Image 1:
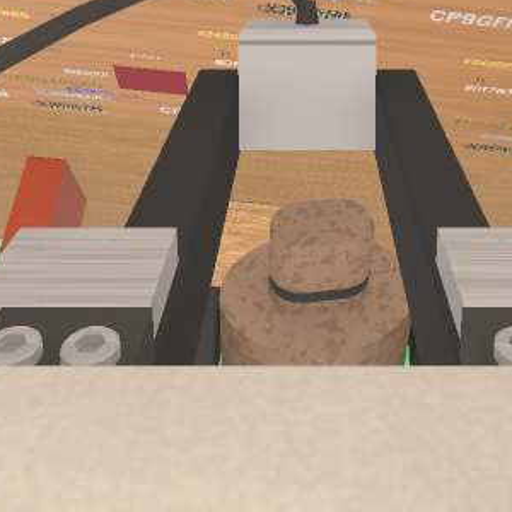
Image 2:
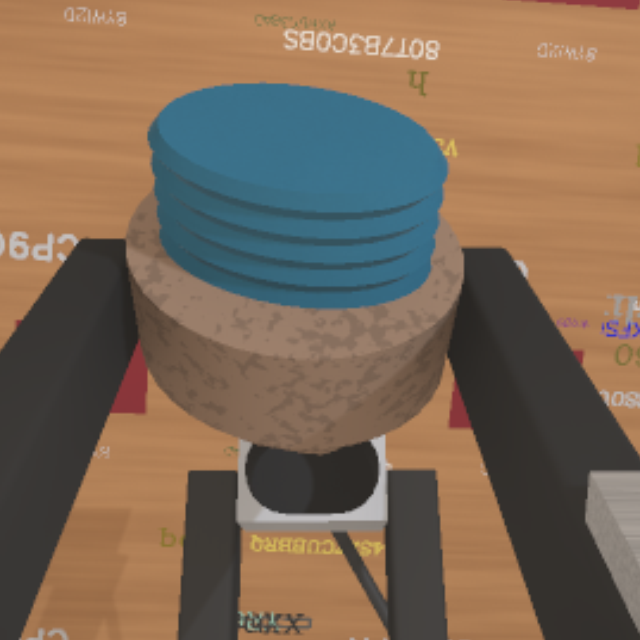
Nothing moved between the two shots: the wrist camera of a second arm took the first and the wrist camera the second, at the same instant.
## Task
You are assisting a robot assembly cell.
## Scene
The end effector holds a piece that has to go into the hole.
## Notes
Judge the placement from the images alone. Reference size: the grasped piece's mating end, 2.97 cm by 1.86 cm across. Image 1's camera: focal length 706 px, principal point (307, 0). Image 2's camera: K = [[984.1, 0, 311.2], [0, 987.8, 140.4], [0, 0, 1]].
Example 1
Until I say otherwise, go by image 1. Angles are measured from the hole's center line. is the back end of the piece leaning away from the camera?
yes
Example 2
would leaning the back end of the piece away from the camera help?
no
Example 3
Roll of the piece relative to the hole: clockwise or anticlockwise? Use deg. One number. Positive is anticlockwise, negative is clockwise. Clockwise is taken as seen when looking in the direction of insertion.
-11
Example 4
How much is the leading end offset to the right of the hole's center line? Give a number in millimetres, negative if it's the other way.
4.2
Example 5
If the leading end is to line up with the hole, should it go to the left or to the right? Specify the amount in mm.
4.2 mm left
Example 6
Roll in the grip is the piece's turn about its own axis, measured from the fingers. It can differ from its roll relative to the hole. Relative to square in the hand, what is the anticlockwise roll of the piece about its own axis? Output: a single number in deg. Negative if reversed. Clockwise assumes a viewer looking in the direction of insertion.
-10
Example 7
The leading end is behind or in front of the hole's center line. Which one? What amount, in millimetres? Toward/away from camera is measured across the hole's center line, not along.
7.9 mm behind
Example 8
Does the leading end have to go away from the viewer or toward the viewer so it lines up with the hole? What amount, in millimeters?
7.9 mm toward
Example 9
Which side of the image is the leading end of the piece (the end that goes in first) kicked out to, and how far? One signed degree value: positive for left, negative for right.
-2°
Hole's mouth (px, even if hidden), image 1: (307, 137)
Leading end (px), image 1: (322, 221)
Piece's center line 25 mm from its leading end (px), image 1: (318, 286)
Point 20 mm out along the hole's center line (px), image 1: (307, 209)
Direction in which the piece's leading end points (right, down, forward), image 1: [0.04, -0.90, -0.43]
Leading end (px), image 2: (290, 410)
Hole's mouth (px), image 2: (312, 467)
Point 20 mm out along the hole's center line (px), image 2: (311, 454)
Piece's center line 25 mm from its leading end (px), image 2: (291, 341)
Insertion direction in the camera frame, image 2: [0.01, 0.43, 0.90]
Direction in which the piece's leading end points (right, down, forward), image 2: [-0.03, 0.72, 0.70]
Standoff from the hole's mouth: 26.6 mm
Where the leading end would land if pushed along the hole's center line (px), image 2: (293, 432)
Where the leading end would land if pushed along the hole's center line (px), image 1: (322, 128)
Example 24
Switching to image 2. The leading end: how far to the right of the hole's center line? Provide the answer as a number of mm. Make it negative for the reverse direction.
-4.3
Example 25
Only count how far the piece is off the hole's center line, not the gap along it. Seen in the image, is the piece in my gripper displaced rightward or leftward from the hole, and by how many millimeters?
Leftward, 4.3 mm
